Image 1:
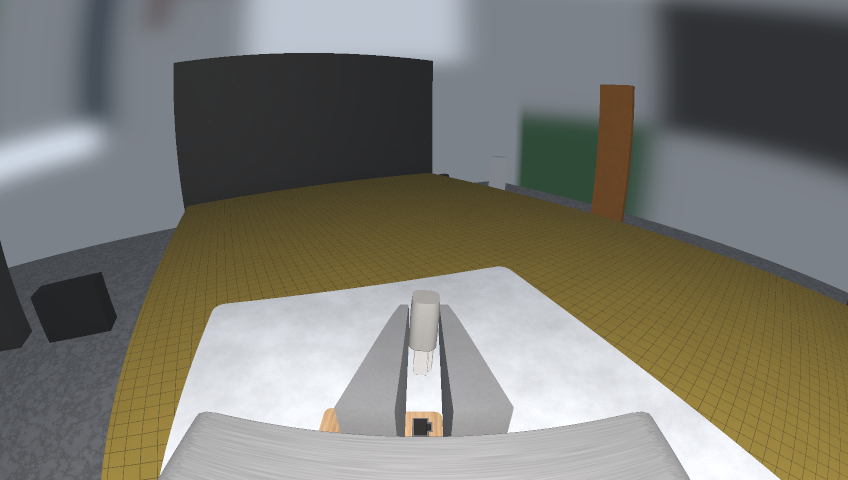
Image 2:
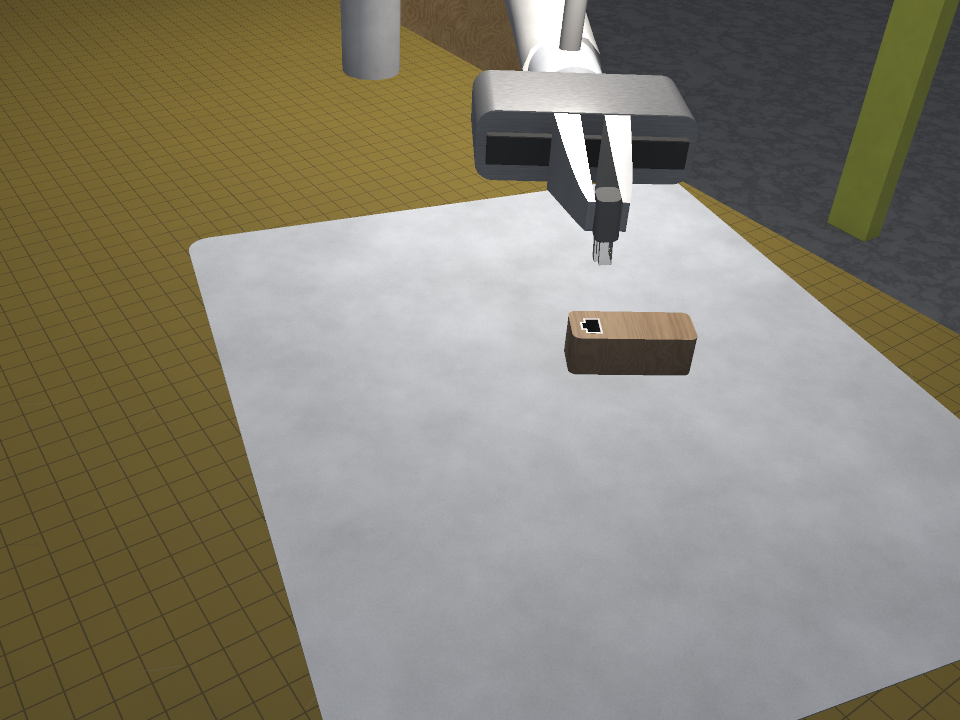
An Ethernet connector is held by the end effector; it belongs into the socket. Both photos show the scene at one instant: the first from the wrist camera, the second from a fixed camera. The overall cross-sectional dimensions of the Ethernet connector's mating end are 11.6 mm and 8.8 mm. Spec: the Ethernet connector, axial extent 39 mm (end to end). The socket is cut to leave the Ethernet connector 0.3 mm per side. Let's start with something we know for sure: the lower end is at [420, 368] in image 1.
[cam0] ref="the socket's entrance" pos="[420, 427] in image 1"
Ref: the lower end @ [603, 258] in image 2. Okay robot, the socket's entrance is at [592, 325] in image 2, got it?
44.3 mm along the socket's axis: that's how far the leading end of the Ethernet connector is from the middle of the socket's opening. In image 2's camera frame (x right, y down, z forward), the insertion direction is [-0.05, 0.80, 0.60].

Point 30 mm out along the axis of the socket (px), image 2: [599, 279]

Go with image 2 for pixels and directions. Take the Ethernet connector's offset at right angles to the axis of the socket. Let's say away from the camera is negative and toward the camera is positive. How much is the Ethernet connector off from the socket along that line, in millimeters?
+2 mm

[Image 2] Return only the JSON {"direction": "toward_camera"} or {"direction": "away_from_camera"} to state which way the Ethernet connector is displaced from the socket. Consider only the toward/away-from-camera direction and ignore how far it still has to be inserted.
{"direction": "toward_camera"}

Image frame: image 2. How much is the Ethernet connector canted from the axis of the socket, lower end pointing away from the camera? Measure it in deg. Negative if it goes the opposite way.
+5

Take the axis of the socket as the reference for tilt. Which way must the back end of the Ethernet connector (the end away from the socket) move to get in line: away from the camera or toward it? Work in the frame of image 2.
Away from the camera
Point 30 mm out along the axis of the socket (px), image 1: [420, 391]

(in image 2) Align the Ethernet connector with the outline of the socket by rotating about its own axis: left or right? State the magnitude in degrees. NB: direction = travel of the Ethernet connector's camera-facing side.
0°
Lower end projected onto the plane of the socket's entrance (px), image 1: [420, 424]
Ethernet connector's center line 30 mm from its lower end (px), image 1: [424, 315]
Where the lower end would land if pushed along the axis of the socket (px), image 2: [593, 328]

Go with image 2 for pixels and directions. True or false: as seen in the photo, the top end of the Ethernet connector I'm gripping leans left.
True

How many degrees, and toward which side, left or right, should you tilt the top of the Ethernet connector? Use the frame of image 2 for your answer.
3 degrees, right
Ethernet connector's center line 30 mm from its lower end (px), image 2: [607, 210]

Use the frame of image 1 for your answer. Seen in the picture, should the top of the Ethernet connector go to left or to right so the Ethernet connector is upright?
left

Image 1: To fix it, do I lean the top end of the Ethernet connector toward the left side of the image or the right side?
Left side

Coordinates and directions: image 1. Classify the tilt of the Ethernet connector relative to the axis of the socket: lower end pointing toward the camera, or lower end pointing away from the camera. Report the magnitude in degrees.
Toward, 4°

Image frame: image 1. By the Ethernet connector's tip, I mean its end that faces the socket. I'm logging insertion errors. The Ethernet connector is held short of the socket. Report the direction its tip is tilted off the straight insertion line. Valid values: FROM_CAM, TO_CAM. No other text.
TO_CAM
